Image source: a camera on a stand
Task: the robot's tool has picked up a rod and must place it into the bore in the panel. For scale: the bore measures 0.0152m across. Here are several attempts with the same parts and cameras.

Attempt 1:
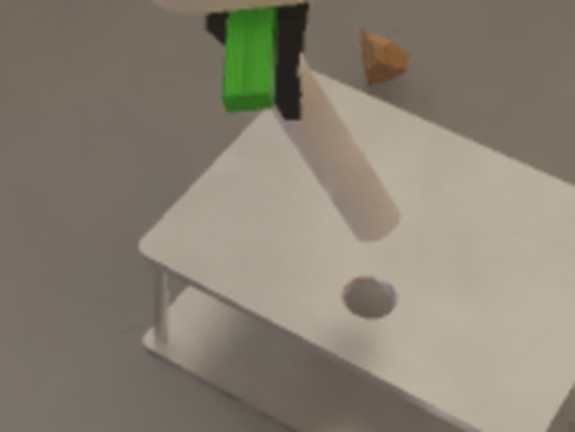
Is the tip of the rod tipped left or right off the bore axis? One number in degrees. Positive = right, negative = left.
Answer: 32
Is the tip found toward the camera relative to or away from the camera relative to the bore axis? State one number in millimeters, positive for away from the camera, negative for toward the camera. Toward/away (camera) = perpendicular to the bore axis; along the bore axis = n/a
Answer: 3.1
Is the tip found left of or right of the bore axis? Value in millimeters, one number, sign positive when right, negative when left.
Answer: -0.8
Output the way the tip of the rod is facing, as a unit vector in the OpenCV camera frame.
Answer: [0.49, 0.68, 0.54]

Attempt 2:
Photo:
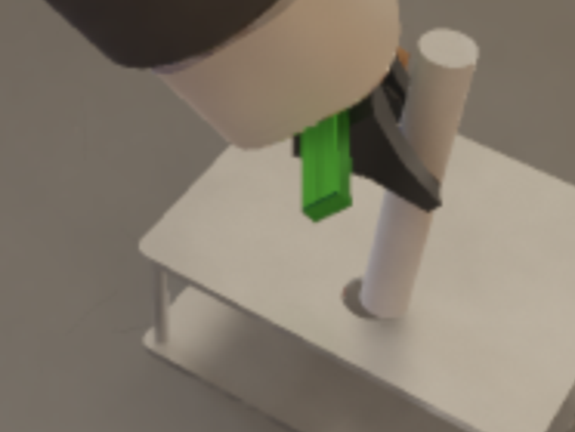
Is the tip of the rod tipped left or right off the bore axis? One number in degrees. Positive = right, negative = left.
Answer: -4
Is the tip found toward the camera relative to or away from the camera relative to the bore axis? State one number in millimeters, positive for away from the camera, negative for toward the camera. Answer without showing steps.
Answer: -0.6
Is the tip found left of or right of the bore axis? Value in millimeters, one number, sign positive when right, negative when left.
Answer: 4.5
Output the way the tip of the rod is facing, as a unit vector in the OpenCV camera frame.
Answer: [-0.10, 0.69, 0.71]

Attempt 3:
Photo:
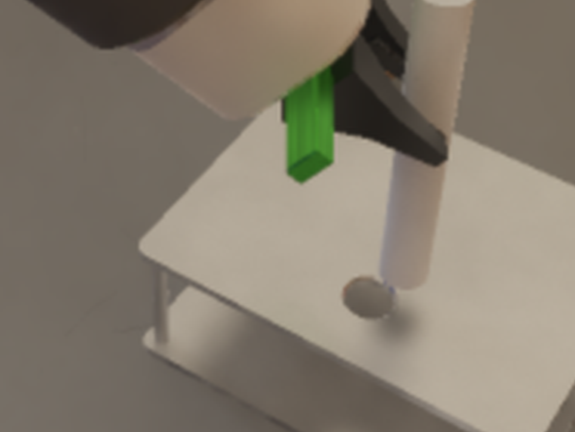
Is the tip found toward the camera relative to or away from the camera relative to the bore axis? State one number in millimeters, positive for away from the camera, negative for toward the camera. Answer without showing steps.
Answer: 1.9
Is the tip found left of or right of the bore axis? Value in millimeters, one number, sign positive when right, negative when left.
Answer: 8.6
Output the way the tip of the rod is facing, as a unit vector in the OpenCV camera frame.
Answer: [-0.04, 0.75, 0.66]
